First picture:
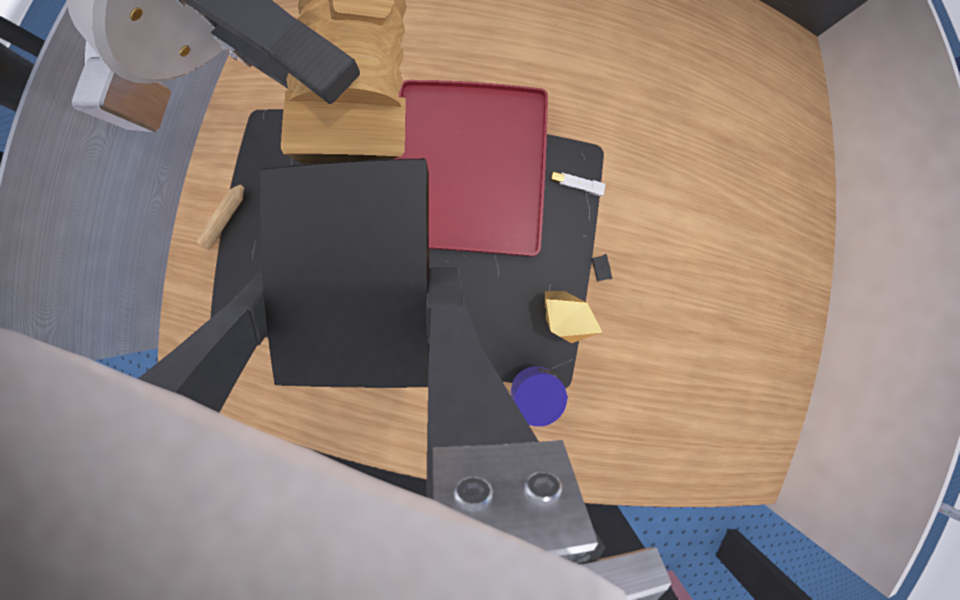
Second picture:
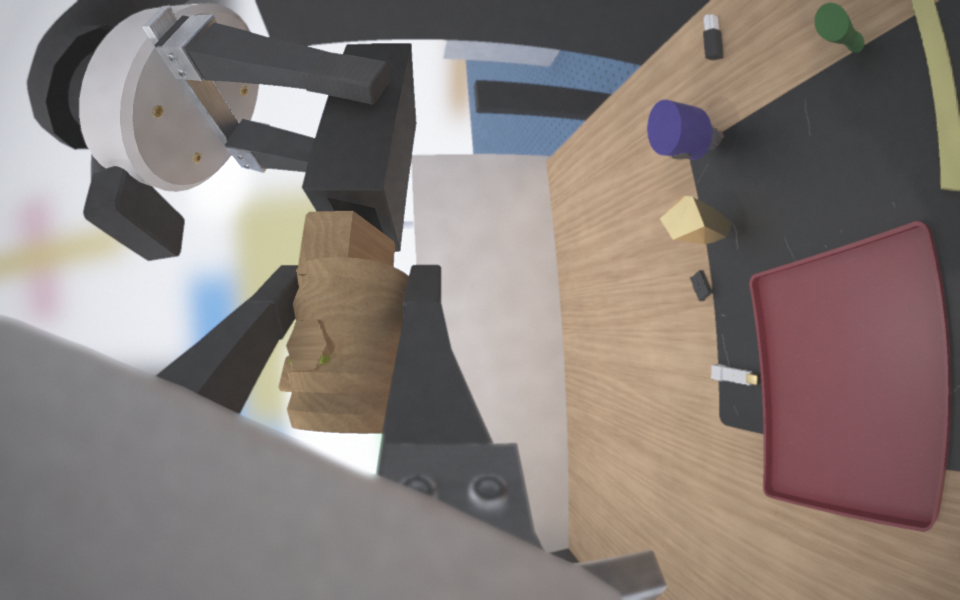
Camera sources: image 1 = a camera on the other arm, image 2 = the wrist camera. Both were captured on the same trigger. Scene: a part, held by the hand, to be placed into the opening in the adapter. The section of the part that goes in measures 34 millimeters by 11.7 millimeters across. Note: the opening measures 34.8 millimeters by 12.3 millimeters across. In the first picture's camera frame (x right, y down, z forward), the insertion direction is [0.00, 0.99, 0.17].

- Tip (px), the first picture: [340, 159]
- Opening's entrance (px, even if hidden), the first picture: [350, 168]
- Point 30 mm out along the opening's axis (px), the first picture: [355, 69]
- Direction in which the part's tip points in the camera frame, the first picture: [0.01, 0.99, 0.12]
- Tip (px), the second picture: [359, 230]
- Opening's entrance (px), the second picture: [361, 225]
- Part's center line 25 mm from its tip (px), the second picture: [352, 314]
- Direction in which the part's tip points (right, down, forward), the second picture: [-0.02, -0.97, 0.26]
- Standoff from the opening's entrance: 3.0 mm
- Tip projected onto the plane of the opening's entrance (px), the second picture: [360, 221]
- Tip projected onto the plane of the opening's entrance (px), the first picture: [340, 169]
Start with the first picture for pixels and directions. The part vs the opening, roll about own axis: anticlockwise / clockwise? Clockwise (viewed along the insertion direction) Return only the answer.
Anticlockwise
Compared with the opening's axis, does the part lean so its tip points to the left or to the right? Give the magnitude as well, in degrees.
0°
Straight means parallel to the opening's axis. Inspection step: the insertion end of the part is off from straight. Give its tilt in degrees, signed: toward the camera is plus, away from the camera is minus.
3°
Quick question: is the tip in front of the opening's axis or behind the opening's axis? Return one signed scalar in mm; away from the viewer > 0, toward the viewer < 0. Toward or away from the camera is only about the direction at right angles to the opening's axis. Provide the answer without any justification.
+1.1
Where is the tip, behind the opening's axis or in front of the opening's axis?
Behind
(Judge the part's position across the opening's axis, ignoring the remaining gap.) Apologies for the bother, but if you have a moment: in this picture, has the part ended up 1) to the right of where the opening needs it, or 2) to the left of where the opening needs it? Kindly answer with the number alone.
2
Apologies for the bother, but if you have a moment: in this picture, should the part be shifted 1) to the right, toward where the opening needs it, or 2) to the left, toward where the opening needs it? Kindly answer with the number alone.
1
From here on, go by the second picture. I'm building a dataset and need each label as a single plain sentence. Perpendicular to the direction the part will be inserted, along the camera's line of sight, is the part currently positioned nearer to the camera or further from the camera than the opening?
It is positioned nearer to the camera.
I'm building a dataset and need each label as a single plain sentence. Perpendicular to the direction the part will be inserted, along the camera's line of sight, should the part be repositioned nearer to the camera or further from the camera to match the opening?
It should be repositioned further from the camera.
